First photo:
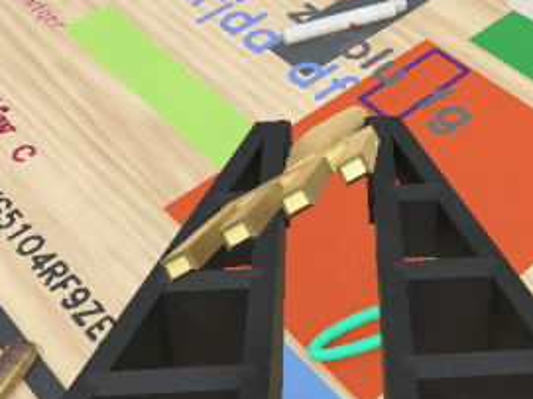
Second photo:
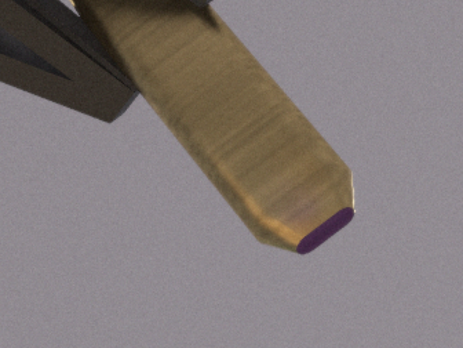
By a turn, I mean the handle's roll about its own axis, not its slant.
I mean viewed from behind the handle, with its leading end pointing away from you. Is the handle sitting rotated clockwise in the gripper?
no
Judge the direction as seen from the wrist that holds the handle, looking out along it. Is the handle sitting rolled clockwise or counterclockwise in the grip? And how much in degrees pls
counterclockwise, 26°
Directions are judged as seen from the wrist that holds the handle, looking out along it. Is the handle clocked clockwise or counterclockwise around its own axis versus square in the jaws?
counterclockwise
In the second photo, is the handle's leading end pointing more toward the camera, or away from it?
toward
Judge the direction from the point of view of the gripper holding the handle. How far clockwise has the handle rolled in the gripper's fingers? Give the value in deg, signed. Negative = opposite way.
-26
